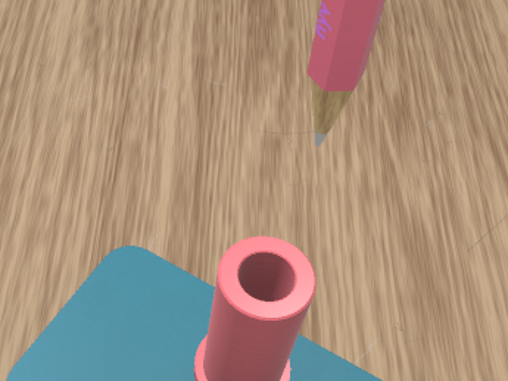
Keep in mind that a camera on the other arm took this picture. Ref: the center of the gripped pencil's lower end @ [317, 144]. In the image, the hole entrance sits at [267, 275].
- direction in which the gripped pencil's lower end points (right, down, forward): [0.01, 0.56, 0.83]
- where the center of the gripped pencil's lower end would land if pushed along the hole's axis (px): [293, 226]
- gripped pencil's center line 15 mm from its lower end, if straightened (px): [337, 77]

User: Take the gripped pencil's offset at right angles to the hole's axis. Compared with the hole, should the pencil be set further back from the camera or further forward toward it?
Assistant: Further forward

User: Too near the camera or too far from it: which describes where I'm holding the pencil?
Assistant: Too far from it.

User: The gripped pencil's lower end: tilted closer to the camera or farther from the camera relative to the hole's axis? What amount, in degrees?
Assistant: 1° farther

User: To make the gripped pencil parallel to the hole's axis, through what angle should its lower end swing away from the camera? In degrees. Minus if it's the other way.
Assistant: -1

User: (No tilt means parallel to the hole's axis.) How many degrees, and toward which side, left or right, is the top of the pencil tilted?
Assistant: 2 degrees, left
